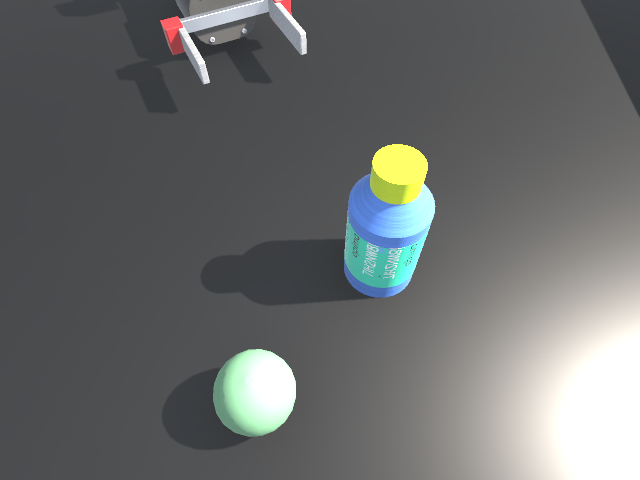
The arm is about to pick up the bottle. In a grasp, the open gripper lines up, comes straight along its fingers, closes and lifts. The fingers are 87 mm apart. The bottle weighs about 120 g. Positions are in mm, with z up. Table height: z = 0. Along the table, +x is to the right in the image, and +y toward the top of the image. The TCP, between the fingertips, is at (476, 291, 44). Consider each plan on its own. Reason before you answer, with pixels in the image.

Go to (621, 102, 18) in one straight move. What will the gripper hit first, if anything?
Path of the gripper's tip: (255, 58) to (452, 259)
Height above the table: 44 mm to 18 mm
After 126 mm, the body of the gripper hits the table at (274, 78).
Answer: The table

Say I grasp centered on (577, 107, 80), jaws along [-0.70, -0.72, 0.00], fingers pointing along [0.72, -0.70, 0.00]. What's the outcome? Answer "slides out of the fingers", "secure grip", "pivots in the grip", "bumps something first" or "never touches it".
Open fingertips: (348, 242) and (445, 154)
Their height above the table: 80 mm
Way in: clear.
The fingers overlap it by 27 mm from their tips.
Width at the pads: 49 mm
Once gripped, the pads press on it head-on.
Weight: about 120 g
Center of mass: (385, 230)
The pads can hold that.
Answer: secure grip
